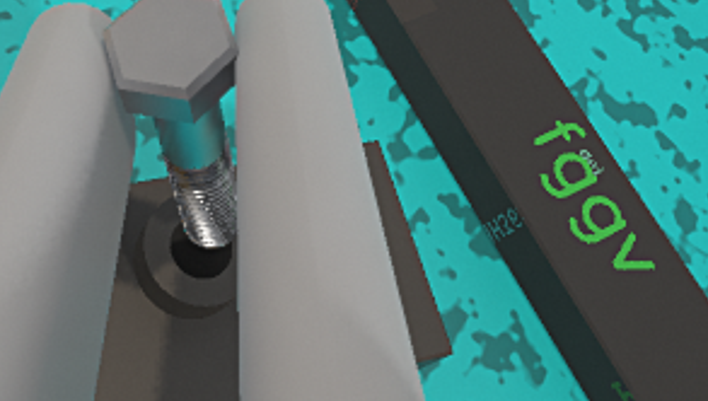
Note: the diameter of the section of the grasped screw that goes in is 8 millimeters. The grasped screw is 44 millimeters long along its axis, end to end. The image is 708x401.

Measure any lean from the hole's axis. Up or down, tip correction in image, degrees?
Up 6°
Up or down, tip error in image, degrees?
Down 6°
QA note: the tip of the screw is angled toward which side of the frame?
Right
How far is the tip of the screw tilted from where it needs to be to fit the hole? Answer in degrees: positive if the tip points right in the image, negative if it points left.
+20°
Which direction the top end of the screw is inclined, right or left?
It is inclined to the left.
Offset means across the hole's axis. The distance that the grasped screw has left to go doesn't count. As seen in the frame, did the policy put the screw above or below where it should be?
Above
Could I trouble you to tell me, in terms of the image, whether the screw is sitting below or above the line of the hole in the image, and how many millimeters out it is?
Above, 1 mm
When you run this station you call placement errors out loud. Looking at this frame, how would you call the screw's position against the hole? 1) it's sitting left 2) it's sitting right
1
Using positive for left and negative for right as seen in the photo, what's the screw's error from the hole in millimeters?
+1 mm
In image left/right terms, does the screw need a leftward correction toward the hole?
No
